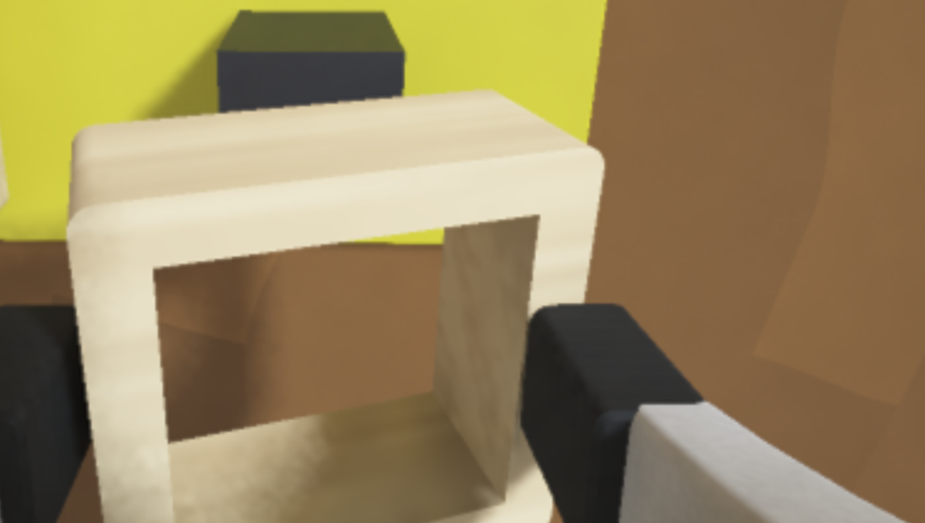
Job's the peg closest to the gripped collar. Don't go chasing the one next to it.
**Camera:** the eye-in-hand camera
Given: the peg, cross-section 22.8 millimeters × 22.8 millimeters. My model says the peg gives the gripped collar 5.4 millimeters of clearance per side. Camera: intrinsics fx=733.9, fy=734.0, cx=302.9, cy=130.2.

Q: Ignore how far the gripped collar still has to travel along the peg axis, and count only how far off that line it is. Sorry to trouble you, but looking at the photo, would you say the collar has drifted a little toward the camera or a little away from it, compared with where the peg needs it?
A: away
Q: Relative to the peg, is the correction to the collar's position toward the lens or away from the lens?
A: Toward the lens
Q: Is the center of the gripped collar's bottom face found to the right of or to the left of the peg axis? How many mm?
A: 0 mm
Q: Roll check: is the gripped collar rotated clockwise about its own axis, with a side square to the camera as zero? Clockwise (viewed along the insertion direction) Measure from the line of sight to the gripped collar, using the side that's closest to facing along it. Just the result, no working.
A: yes
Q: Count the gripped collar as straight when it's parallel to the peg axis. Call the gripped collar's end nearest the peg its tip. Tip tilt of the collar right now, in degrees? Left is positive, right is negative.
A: +16.3°
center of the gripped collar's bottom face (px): (303,297)
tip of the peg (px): (310,140)
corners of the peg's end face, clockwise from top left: (216,51), (405,52), (397,223), (222,221)
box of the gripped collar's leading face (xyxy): [68, 87, 503, 495]
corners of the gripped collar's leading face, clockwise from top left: (68,126), (503,87), (471,419), (114,495)
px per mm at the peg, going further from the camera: 7.5
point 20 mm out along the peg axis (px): (308,209)
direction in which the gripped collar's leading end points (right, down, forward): [-0.27, -0.34, 0.90]
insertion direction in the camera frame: [0.02, -0.33, 0.94]
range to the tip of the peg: 9.2 cm
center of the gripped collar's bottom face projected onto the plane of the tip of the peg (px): (304,235)
